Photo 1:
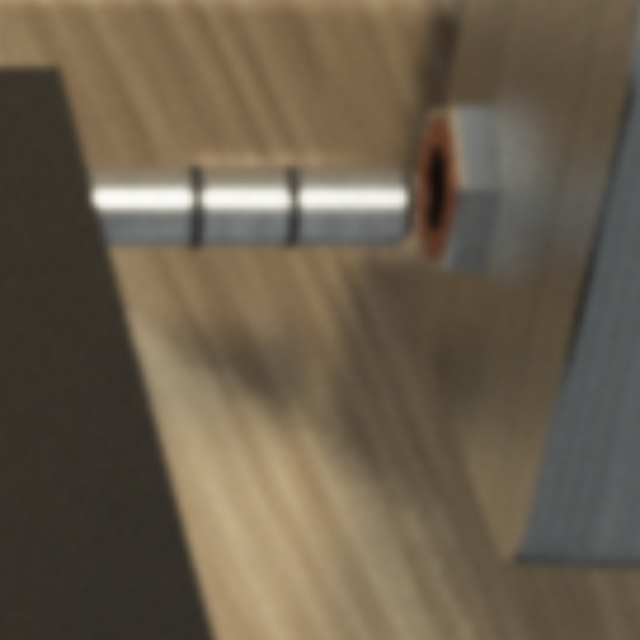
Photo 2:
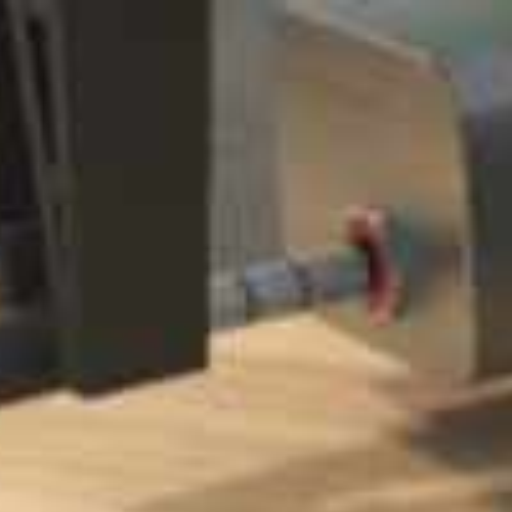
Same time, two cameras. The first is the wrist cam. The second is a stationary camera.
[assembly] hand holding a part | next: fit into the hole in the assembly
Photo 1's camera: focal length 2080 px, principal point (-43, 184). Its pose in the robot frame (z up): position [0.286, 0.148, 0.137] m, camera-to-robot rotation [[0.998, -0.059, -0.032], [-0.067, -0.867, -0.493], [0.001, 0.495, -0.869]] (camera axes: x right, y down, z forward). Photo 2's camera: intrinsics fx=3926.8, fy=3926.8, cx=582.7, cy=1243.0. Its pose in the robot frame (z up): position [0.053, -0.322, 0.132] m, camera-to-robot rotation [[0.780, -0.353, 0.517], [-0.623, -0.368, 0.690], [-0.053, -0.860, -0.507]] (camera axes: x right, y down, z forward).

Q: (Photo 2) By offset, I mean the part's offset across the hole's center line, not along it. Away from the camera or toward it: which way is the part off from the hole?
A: toward
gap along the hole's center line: 2 mm
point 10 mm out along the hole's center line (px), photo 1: (309, 183)
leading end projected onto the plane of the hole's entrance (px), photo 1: (432, 208)
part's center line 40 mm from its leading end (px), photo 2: (66, 344)
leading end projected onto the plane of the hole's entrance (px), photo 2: (374, 267)
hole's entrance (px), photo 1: (436, 188)
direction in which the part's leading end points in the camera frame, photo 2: [0.82, -0.33, 0.47]
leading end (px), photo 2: (360, 270)
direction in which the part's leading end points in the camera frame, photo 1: [1.00, 0.00, 0.00]
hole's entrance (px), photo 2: (367, 264)
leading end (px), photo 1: (408, 207)
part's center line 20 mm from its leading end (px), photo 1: (155, 207)
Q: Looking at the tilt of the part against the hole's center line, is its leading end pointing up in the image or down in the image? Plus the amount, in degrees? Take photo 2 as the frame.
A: up, 1 deg
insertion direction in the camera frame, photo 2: [0.85, -0.31, 0.43]
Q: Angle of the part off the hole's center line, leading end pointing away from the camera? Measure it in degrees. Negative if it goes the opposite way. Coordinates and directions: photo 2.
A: 3
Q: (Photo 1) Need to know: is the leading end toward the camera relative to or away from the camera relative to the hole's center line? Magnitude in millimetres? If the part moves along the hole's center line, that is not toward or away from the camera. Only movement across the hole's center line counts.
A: away, 1 mm
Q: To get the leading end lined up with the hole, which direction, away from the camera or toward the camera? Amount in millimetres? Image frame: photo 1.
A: toward, 1 mm
